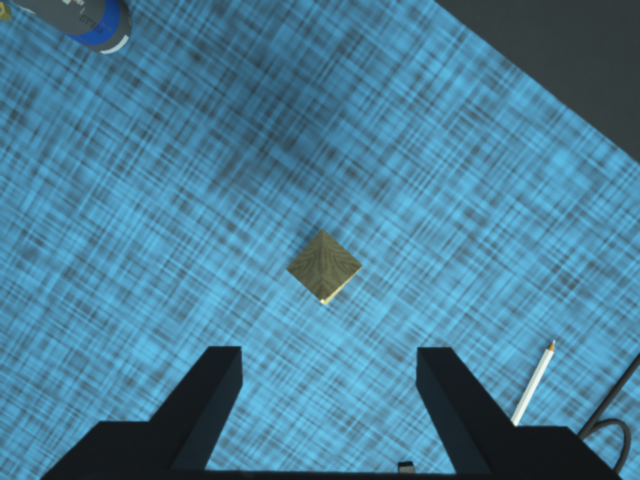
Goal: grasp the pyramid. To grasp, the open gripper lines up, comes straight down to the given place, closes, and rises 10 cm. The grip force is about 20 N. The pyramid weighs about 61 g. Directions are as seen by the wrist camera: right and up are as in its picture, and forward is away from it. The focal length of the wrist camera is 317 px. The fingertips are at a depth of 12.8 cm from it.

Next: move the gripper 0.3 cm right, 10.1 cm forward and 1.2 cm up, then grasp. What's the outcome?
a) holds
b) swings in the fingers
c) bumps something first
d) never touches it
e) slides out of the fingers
a

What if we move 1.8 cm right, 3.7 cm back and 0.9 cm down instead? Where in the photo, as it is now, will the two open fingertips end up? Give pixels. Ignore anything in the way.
[273, 447] and [517, 450]

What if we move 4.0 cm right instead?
[341, 365] and [515, 366]
